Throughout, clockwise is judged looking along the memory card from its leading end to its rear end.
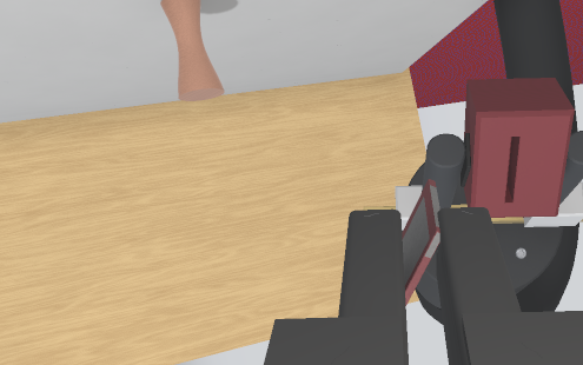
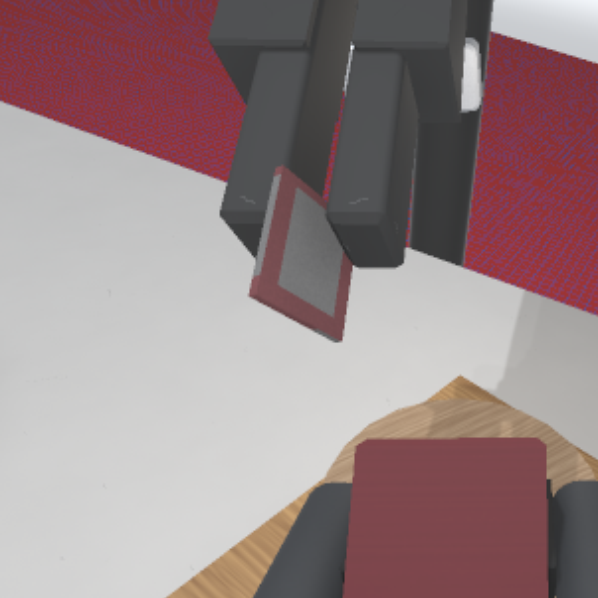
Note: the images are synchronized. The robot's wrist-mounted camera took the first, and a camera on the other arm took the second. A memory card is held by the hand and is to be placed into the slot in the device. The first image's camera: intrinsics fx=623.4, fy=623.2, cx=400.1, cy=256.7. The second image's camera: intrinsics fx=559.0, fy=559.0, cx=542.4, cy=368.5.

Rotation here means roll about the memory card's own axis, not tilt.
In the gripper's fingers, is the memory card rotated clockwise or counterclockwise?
Counterclockwise
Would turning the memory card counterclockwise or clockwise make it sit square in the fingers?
Clockwise
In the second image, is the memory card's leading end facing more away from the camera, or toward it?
Toward
